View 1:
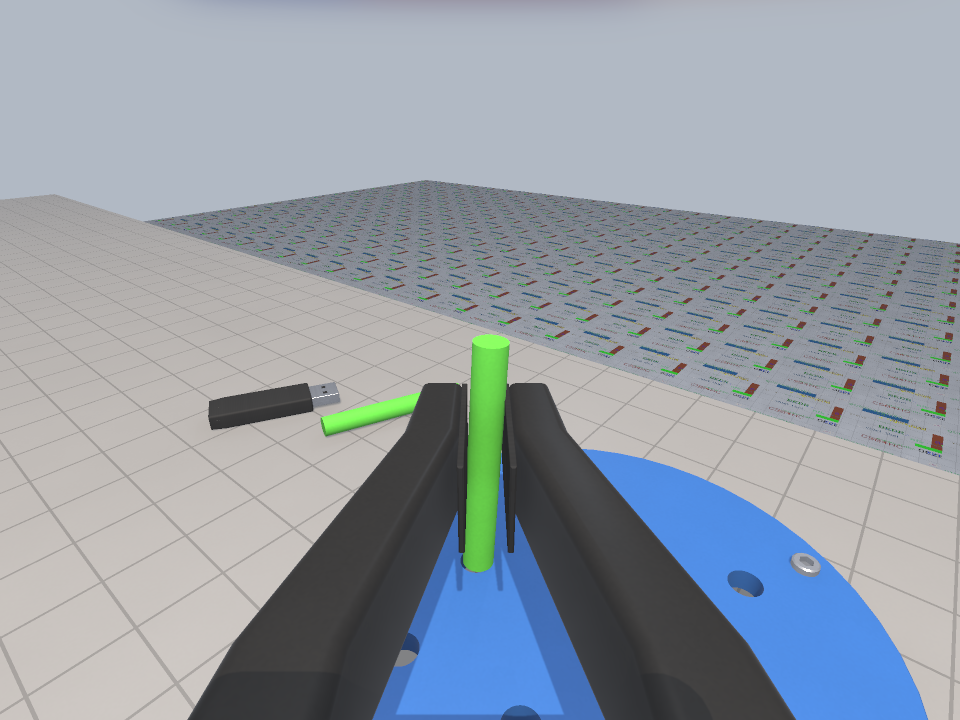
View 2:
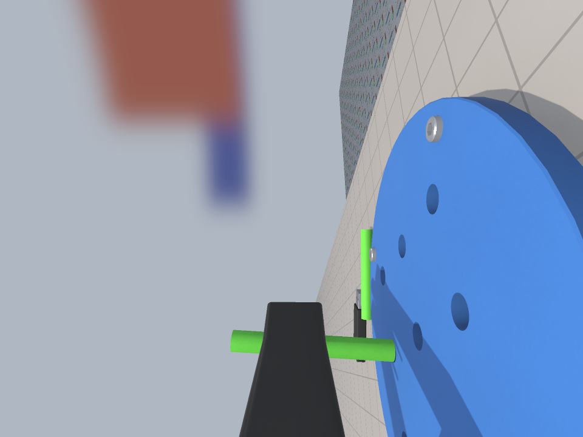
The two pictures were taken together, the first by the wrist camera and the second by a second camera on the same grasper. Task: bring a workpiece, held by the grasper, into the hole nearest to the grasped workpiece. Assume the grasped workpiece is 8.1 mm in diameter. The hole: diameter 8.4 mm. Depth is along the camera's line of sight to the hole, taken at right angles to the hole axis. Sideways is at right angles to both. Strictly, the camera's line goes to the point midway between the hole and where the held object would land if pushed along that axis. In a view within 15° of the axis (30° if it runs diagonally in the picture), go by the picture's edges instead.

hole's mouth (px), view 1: [476, 560]
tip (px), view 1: [478, 560]
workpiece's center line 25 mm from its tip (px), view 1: [482, 481]
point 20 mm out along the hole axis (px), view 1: [476, 500]
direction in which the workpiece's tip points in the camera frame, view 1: [-0.05, 0.91, 0.41]
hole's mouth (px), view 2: [392, 350]
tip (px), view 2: [392, 350]
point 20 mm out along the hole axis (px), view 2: [340, 350]
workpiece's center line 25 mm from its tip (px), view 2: [327, 346]
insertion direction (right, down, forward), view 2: [1.00, 0.00, -0.02]
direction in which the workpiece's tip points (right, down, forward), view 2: [1.00, 0.05, -0.02]
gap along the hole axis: 0 mm
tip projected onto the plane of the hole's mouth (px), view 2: [393, 350]
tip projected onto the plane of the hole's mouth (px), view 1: [478, 561]
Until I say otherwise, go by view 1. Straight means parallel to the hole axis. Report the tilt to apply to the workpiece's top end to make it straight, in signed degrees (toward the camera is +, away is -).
+2°
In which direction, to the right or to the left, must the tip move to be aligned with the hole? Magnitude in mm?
1 mm left
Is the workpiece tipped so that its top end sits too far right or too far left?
right
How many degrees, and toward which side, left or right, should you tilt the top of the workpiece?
3 degrees, left
